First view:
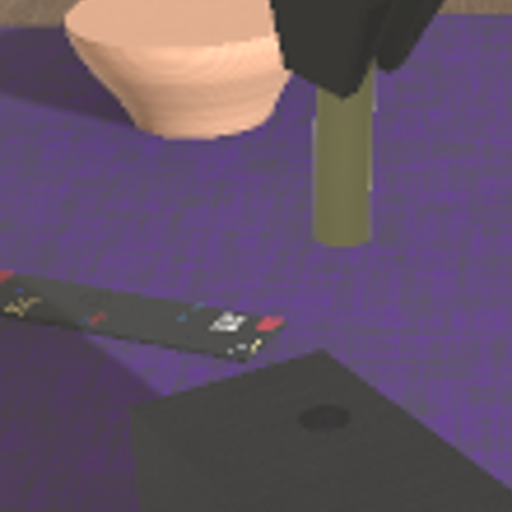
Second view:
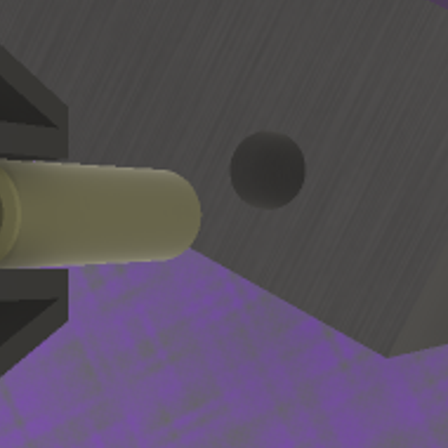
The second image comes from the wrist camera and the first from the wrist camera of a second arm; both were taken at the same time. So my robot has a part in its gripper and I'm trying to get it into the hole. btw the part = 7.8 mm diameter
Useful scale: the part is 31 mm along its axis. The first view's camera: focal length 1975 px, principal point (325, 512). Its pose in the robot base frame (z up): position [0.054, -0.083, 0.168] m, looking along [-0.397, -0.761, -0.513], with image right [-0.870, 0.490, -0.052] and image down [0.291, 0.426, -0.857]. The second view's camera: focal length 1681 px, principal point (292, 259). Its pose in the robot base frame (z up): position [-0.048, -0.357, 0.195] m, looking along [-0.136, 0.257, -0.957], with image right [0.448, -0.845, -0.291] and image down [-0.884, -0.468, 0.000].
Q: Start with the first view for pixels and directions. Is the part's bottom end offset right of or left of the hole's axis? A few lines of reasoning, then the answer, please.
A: Tip at (341, 235), hole at (324, 418)
Gap along the axis ≈ 26.8 mm
Pushed straight in, it lands at (350, 404)
Its miss has a component of 26.7 px right
Scale that way ≈ 6.87 px/mm
Offset = 26.7 / 6.87 = 3.9 mm
=> right
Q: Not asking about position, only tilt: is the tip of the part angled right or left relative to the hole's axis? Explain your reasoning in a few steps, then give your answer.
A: Tip at (341, 235)
10 mm back along its center line: (343, 167)
If it were straight, that would be at (338, 167)
The difference has a component of 4.9 px right
At about 7.31 px/mm, that's 4.9 / 7.31 = 0.7 mm
Its tail end leans asin(0.7 / 10) = 4° that way, so its tip points left
=> left
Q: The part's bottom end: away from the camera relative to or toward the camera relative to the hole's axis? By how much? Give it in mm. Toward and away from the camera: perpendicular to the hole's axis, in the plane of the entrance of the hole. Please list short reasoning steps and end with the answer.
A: The first view: tip at (341, 235), hole at (324, 418)
The second view: tip at (159, 215), hole at (267, 170)
Let g be the gap along the axis, d the offset away from the first view's camera, and s the offset to the right in the first view
s ≈ 3.9 mm
In the first view it looks 25.3 mm out along the axis: 0.88 g + 0.47 d = 25.3
In the second view it looks 8.5 mm out along the axis: 0.31 g - 0.66 d + 0.69 s = 8.5
Solving: g = 26.7 mm, d = 3.8 mm
=> away, 3.8 mm
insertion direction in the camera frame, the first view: [0.05, 0.86, 0.51]
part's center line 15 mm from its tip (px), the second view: (77, 214)
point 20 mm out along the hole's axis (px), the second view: (199, 158)
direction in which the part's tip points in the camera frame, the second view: [0.35, -0.02, 0.94]
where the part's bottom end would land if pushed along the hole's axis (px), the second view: (256, 221)
